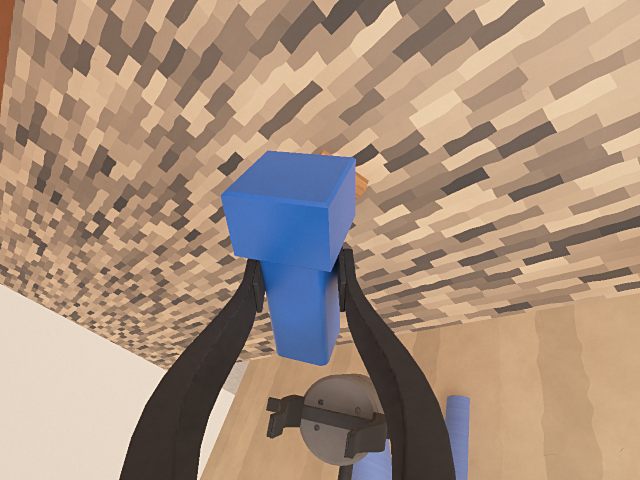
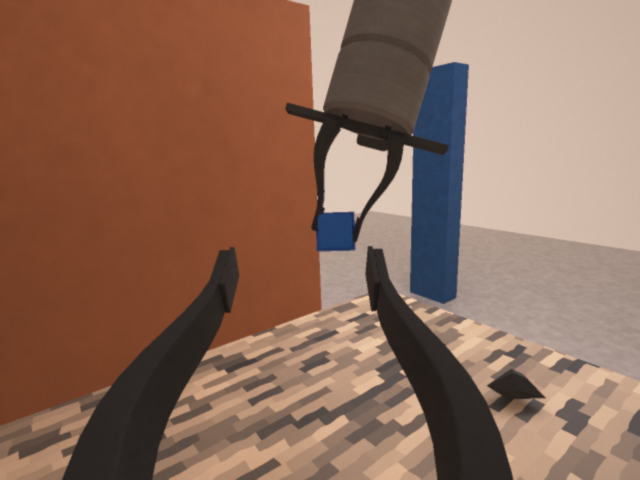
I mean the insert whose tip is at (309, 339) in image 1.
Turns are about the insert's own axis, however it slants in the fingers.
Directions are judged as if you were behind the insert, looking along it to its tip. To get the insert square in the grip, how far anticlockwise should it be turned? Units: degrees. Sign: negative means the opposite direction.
18
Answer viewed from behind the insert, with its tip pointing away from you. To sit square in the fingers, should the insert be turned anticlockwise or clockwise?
Anticlockwise
